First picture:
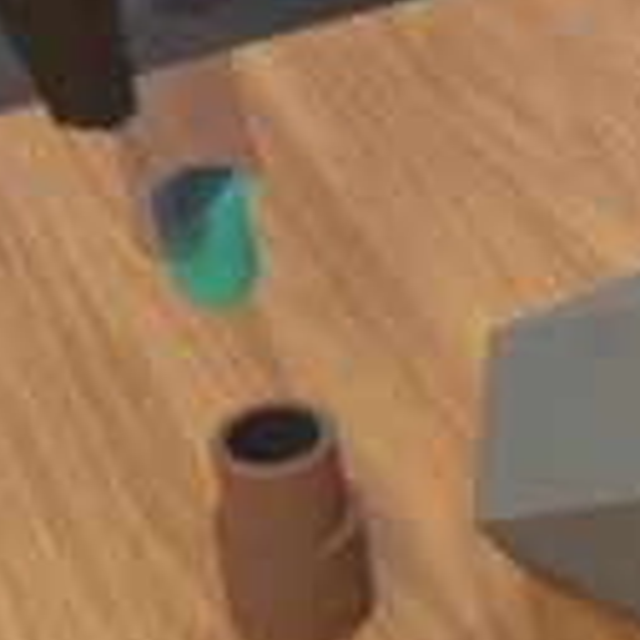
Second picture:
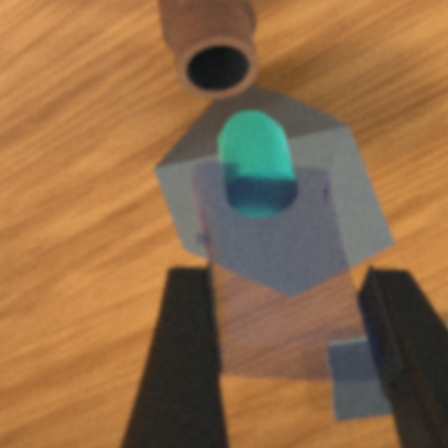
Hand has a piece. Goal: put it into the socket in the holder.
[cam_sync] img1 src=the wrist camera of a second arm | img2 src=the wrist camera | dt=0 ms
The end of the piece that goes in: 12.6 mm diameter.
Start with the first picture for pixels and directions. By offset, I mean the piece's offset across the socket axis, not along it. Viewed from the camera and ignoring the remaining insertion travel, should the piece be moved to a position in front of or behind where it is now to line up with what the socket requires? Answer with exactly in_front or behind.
in_front
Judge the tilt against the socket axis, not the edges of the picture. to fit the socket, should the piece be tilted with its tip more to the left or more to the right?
left
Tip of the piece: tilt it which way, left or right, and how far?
2° to the left
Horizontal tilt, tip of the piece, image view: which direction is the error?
Right
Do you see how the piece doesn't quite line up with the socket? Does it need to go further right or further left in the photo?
It needs to go further right.
